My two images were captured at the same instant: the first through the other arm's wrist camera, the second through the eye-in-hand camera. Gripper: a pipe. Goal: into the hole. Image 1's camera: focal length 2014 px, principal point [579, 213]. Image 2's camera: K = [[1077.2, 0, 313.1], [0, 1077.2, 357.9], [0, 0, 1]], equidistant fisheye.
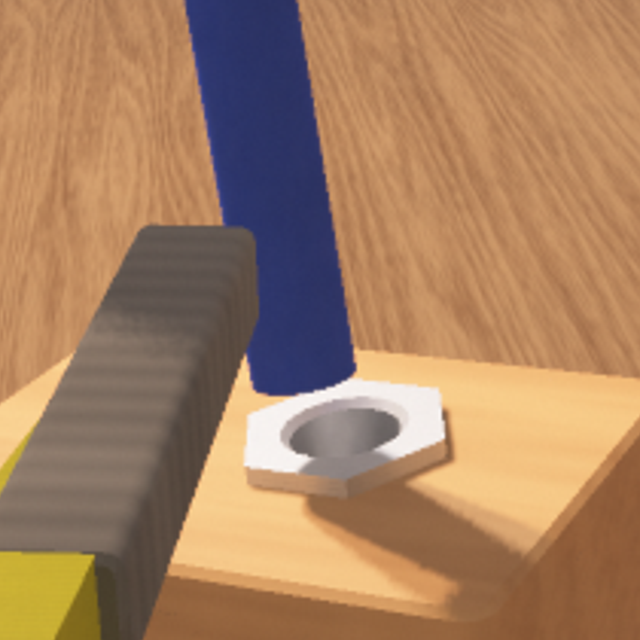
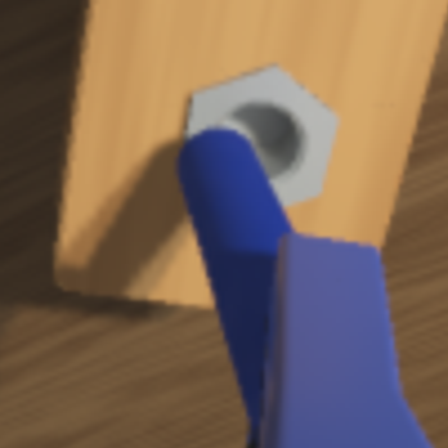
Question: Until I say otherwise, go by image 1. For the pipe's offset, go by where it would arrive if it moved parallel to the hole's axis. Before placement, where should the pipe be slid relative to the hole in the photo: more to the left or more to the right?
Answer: It should be slid more to the right.
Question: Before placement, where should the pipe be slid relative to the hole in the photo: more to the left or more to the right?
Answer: It should be slid more to the right.
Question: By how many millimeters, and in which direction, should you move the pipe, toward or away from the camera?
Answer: 6.5 mm away from the camera
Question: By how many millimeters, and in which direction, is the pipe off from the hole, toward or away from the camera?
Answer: 6.5 mm toward the camera
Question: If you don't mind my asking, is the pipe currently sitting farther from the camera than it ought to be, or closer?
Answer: closer
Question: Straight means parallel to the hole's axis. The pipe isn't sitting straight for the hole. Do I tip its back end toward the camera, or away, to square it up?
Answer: Toward
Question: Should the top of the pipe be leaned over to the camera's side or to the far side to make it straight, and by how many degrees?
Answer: To the camera's side, 7 degrees.
